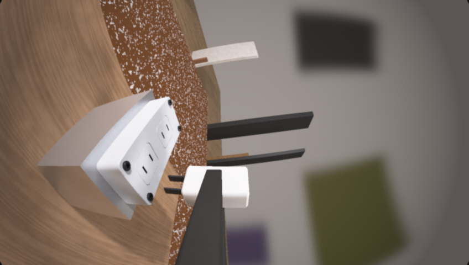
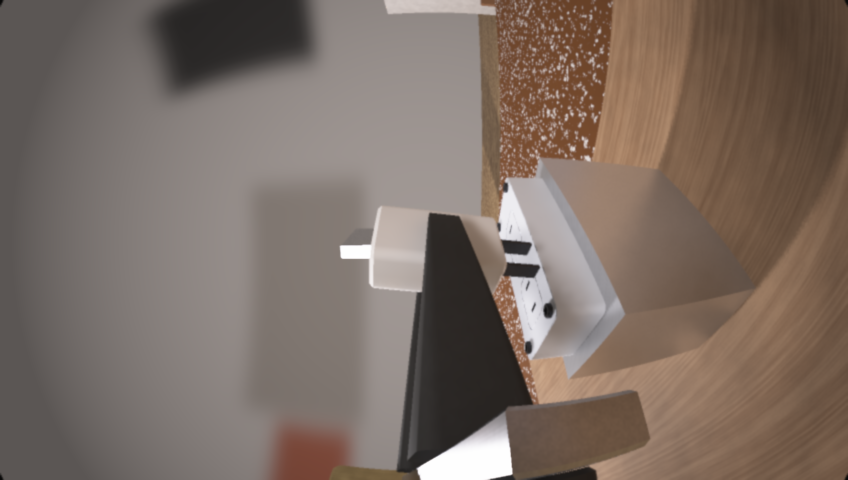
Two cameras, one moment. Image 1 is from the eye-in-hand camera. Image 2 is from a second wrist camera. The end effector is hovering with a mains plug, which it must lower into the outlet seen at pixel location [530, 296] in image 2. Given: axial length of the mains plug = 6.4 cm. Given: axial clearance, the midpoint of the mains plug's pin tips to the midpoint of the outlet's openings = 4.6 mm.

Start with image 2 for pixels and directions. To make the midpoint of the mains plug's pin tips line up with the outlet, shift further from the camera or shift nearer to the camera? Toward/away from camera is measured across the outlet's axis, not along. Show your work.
Image 2: tip at (533, 260), outlet at (530, 296)
Image 1: tip at (166, 184), outlet at (148, 163)
Let g be the gap along the axis, d the offset away from image 2's camera, and s the offset downward in image 2
s ≈ -15.7 mm
In image 2 it looks -1.9 mm out along the axis: 0.94 g + 0.33 d + 0.02 s = -1.9
In image 1 it looks 17.4 mm across the axis (down is positive): -1.0 d + 0.05 s = 17.4
Solving: g = 4.7 mm, d = -18.2 mm
=> further
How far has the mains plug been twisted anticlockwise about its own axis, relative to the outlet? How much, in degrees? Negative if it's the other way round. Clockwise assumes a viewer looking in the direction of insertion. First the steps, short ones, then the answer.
Across its tip, its midline runs from (530, 265) to (536, 254)
Matched to the outlet, that would run from (530, 265) to (536, 254)
So it's rolled about 0°
=> 0
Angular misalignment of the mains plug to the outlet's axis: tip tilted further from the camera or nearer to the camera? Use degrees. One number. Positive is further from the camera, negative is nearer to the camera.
7
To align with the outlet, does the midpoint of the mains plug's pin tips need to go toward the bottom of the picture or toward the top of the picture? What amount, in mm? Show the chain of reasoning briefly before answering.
Tip at (533, 260), outlet at (530, 296)
Gap along the axis ≈ 4.6 mm
Pushed straight in, it lands at (543, 259)
Its miss has a component of 35.9 px toward the top of the picture
Scale that way ≈ 2.29 px/mm
Offset = 35.9 / 2.29 = 15.7 mm
=> down, 15.7 mm
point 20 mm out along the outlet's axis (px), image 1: (171, 162)
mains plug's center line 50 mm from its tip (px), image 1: (229, 187)
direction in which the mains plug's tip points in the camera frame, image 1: [-1.00, 0.00, 0.00]
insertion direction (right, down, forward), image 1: [-0.99, 0.12, 0.08]
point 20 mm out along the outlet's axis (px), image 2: (489, 298)
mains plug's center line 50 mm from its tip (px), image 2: (410, 248)
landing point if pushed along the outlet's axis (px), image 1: (161, 184)
